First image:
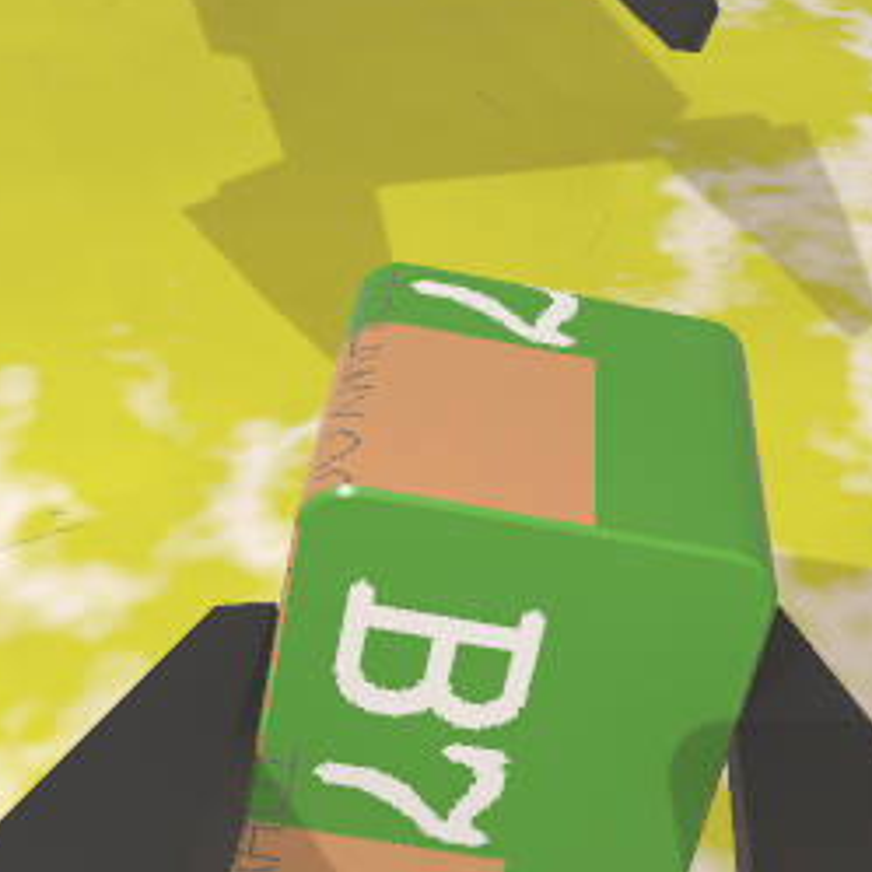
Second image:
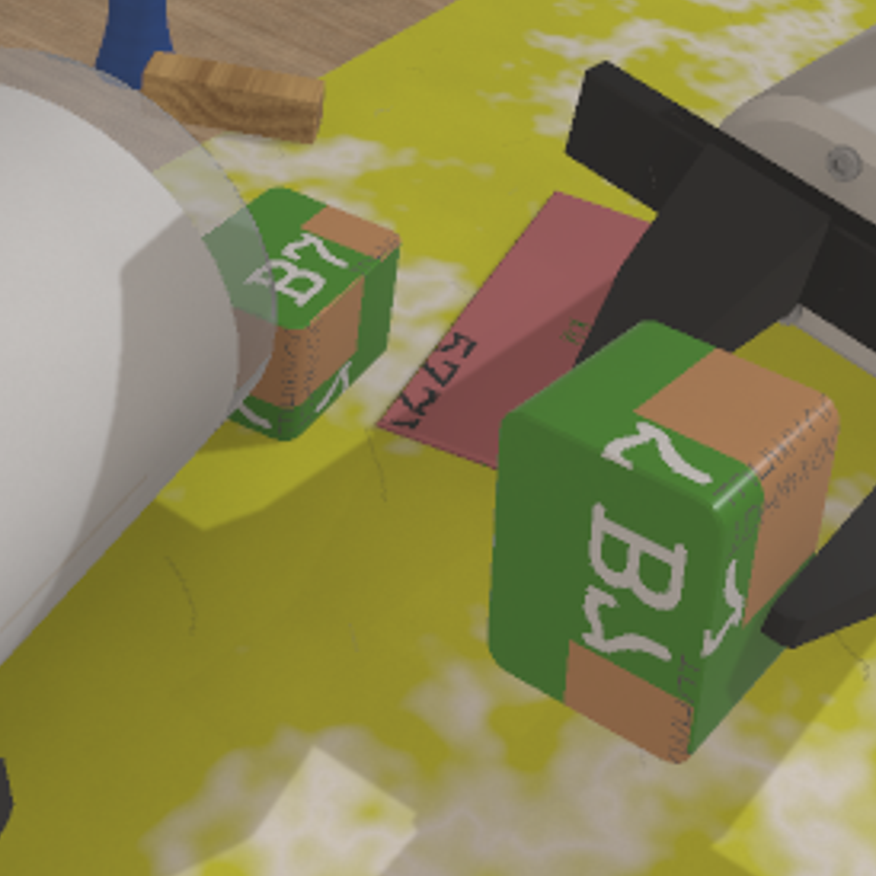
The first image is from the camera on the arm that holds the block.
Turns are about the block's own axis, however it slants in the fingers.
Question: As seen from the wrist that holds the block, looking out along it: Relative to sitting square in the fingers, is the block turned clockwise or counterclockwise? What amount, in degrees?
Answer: Clockwise, 12°

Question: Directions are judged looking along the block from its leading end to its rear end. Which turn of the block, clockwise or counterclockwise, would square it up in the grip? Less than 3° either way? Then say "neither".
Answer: Clockwise

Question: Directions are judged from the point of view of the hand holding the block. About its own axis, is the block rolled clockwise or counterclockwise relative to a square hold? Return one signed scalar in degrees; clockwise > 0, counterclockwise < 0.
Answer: 12
